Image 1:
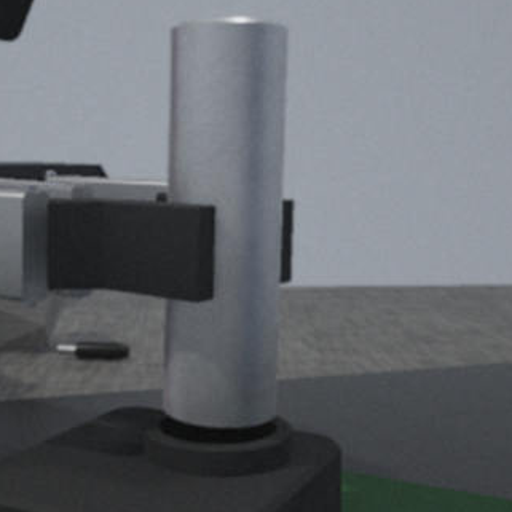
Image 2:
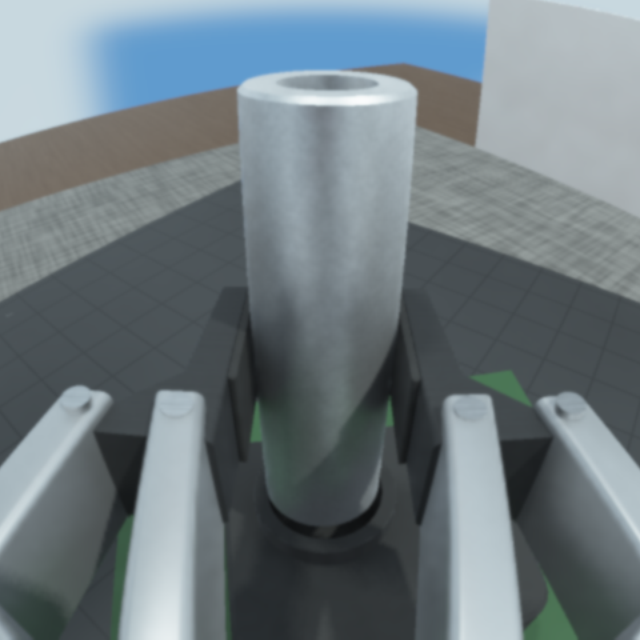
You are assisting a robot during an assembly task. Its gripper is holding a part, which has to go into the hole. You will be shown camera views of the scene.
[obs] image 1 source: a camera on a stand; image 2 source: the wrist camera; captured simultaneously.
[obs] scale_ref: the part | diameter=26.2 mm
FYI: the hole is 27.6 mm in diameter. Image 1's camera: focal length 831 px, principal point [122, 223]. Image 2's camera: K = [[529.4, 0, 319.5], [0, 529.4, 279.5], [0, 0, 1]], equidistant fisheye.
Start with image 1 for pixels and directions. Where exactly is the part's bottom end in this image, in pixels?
[218, 408]

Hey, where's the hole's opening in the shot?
[217, 425]

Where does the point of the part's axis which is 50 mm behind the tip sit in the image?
[224, 195]

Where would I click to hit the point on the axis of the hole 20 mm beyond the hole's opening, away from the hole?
[216, 340]

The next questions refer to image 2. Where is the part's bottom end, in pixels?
[322, 480]

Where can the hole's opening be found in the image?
[325, 489]

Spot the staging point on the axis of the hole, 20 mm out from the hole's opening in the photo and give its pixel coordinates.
[325, 437]

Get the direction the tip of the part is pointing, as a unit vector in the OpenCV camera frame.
[-0.01, 0.86, 0.51]

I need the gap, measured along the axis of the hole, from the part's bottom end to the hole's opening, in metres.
0.0039 m

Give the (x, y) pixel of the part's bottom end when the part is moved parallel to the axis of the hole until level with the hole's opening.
[322, 489]

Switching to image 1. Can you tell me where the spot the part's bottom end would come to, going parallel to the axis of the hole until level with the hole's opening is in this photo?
[219, 425]

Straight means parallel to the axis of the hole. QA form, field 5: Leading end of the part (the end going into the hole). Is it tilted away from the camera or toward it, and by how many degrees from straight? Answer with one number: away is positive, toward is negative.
2°

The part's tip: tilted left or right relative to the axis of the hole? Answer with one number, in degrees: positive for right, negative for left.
-2

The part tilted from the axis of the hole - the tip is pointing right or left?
Left

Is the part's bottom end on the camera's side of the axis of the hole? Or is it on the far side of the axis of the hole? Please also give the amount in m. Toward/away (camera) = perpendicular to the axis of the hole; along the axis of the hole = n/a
Far side, 0.0005 m

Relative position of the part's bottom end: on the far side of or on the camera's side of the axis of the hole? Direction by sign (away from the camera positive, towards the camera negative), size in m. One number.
+0.0005

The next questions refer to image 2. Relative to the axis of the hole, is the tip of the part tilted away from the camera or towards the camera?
Towards

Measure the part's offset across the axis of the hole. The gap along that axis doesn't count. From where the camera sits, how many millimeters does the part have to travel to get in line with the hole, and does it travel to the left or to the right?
0.7 mm, to the right

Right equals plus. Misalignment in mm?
-0.7 mm

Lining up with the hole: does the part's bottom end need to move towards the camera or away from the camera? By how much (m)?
Towards, 0.0001 m
